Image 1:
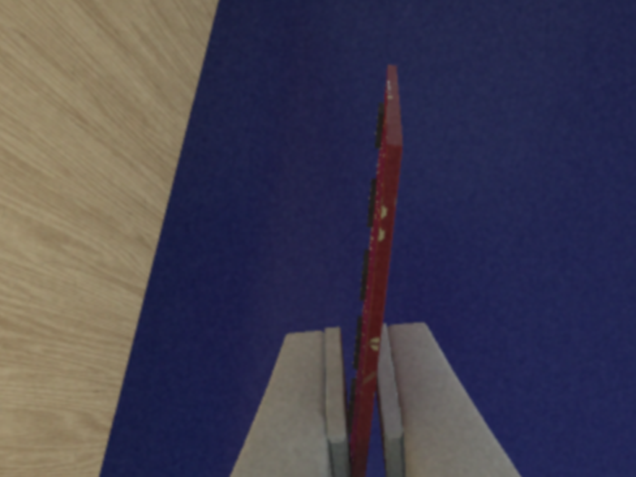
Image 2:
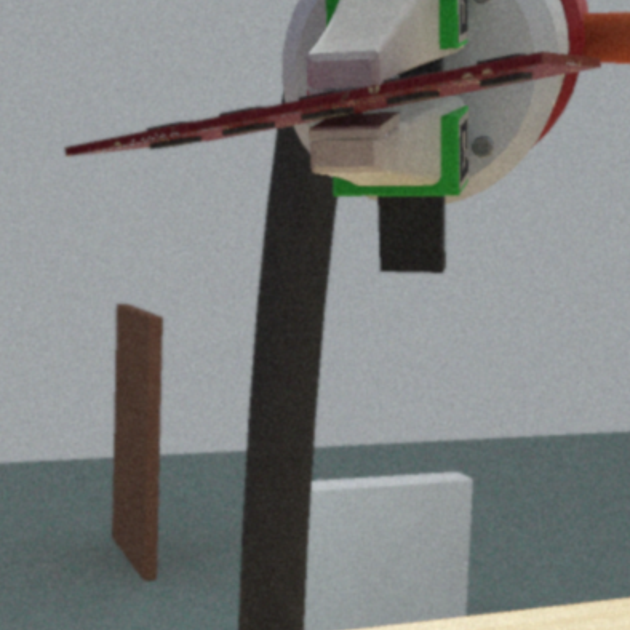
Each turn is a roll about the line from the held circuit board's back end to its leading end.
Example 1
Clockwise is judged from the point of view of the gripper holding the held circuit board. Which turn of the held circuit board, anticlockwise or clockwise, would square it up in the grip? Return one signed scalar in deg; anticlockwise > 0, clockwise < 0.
9.4
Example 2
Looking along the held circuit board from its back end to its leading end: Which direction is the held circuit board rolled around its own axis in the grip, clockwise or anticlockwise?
Clockwise
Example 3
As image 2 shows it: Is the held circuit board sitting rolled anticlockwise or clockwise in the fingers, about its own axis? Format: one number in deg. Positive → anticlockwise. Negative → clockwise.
9.4
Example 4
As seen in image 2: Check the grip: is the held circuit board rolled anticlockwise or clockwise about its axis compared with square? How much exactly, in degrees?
9.4 deg anticlockwise
